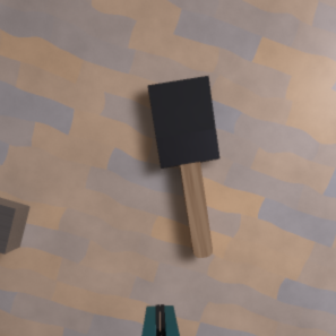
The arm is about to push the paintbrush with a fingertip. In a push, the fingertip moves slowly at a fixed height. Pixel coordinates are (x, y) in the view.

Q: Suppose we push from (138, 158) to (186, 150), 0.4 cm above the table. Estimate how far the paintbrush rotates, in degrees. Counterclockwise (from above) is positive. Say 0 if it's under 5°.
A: -9
